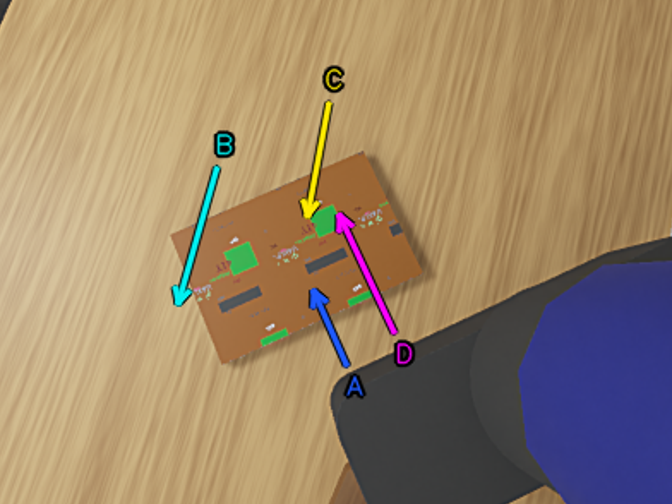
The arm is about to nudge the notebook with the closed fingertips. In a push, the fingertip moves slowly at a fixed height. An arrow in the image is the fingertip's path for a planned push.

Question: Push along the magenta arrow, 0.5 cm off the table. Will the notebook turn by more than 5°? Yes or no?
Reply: Yes
